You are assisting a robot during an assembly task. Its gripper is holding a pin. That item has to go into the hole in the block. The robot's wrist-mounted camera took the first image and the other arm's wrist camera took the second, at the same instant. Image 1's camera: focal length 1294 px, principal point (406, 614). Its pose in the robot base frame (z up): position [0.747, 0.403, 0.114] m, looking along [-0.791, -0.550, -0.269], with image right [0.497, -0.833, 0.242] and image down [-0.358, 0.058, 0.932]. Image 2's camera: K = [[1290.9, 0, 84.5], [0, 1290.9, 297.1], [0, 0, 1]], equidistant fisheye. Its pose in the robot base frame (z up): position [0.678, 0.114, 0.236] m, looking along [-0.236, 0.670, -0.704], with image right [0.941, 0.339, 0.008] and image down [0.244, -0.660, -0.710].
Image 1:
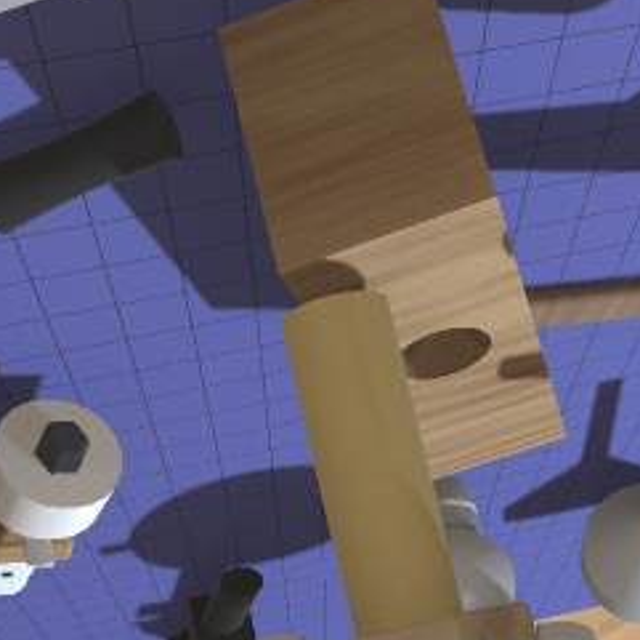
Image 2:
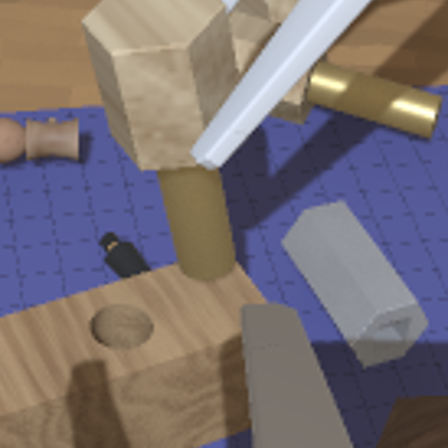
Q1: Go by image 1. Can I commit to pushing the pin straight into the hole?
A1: Not yet. Swing the pin's rear end 12.9° closer to the camera, pivoting on its leading end. Shift the pin 12 mm right and 24 mm farther from the camera. Then slide it straight in.
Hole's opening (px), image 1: (442, 354)
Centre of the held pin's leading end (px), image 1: (334, 311)
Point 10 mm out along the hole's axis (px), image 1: (461, 419)
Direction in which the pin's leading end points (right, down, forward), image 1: [-0.23, -0.97, 0.05]
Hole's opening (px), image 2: (121, 326)
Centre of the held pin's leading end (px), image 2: (206, 258)
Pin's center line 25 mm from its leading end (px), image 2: (189, 178)
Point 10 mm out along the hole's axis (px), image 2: (122, 293)
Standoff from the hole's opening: 3 mm
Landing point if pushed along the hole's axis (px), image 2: (205, 267)
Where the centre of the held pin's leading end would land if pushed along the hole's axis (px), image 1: (329, 291)
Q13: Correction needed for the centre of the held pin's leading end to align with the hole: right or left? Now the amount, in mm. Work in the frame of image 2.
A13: 18 mm left
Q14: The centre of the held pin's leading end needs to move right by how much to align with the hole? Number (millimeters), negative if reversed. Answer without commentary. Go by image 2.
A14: -18
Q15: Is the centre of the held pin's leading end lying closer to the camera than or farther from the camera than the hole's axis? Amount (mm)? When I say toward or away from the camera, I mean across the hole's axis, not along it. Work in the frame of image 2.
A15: 21 mm farther
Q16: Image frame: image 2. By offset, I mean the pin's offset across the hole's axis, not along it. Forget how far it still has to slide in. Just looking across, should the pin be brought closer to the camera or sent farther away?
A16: closer
